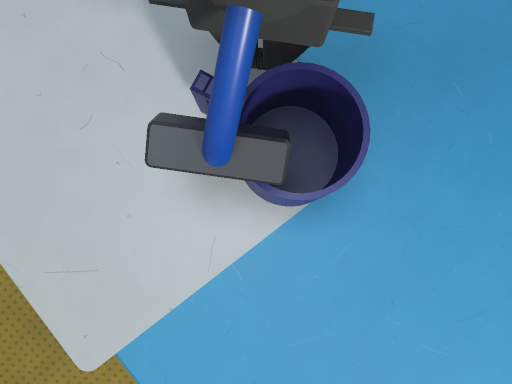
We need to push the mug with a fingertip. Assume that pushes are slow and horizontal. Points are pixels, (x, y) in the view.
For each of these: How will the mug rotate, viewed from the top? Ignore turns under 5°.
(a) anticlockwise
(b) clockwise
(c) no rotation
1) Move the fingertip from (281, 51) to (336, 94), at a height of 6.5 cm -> b
